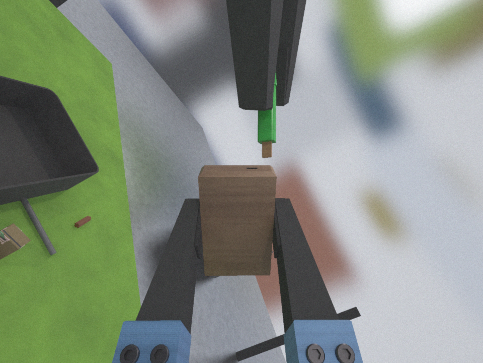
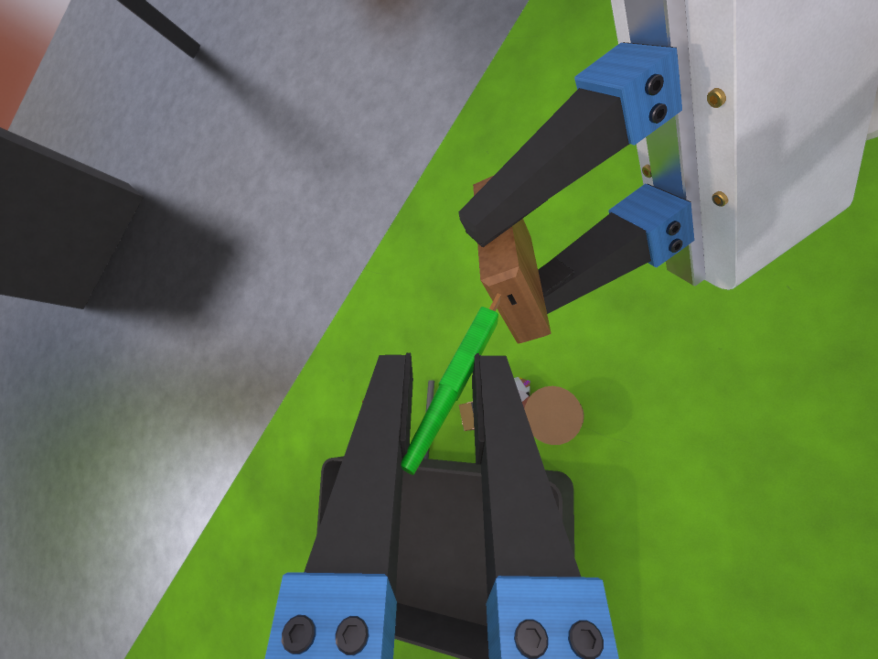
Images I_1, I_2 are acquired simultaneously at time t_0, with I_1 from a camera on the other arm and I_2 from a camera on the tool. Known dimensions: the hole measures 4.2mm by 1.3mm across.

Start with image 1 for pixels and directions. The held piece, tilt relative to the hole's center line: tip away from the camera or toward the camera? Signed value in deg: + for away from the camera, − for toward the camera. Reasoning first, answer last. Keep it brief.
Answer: If it were straight, the held piece would be seen about 73° from end-on
It's seen about 103° from end-on
Its tail end leans 103 - 73 = 30° away from the camera, so its tip points toward the camera
=> -30
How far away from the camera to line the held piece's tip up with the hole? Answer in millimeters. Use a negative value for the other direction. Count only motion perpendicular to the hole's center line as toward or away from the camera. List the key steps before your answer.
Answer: Image 1: tip at (266, 157), hole at (251, 168)
Image 2: tip at (498, 297), hole at (512, 299)
Let g be the gap along the axis, d the offset away from image 1's camera, and s the offset to the right in image 1
s ≈ 5.9 mm
In image 1 it looks 4.4 mm out along the axis: 0.94 g + 0.33 d - 0.01 s = 4.4
In image 2 it looks -3.3 mm across the axis (right is positive): -0.99 d - 0.15 s = -3.3
Solving: g = 3.9 mm, d = 2.4 mm
=> -2.4
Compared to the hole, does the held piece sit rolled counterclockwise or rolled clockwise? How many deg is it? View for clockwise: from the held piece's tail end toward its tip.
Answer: Clockwise, 27°
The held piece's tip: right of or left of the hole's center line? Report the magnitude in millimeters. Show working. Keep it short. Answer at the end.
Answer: Tip at (266, 157), hole at (251, 168)
Gap along the axis ≈ 3.9 mm
Pushed straight in, it lands at (266, 166)
Its miss has a component of 14.5 px right
Scale that way ≈ 2.46 px/mm
Offset = 14.5 / 2.46 = 5.9 mm
=> Right, 5.9 mm
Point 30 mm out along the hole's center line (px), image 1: (253, 88)
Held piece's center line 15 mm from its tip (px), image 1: (266, 121)
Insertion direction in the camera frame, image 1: [0.00, 0.92, 0.39]
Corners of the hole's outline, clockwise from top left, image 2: (507, 295), (511, 294), (516, 303), (512, 305)
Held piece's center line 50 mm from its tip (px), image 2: (407, 467)
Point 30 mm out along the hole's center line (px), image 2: (524, 389)
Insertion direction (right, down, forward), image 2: [0.02, -0.75, 0.66]
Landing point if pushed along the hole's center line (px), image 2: (497, 287)
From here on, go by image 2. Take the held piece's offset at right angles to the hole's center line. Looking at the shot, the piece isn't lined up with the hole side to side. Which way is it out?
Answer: Left
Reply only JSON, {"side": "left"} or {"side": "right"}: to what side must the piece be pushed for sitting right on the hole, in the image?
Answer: {"side": "right"}
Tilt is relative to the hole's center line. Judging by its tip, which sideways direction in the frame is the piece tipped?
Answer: Right
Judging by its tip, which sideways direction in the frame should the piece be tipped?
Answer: Left
